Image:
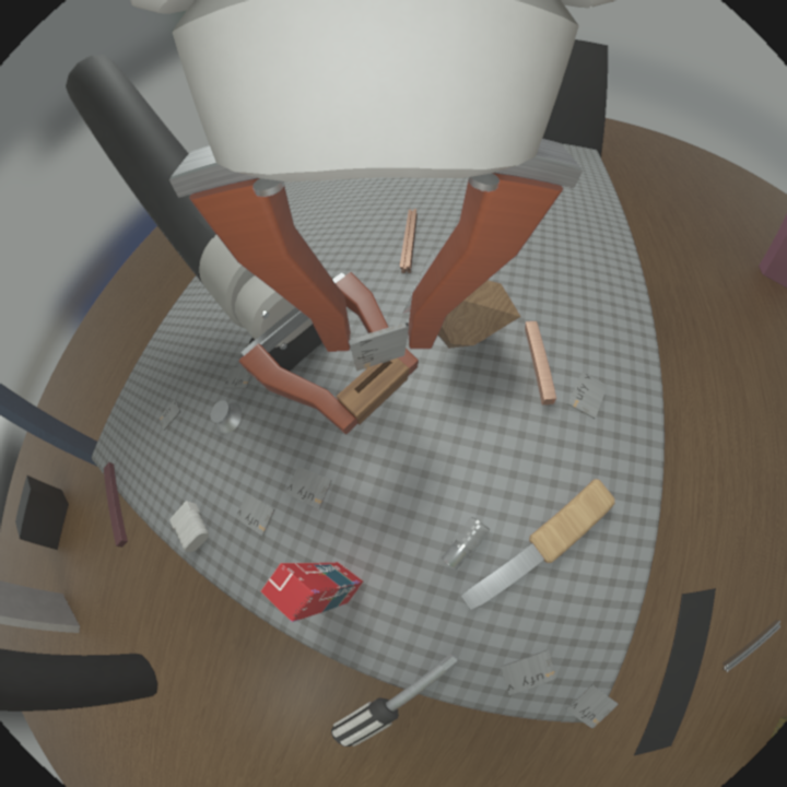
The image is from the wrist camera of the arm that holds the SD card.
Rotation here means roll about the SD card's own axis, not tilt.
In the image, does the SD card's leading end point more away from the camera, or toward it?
away

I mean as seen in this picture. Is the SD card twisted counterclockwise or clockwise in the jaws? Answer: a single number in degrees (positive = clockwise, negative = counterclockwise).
-17
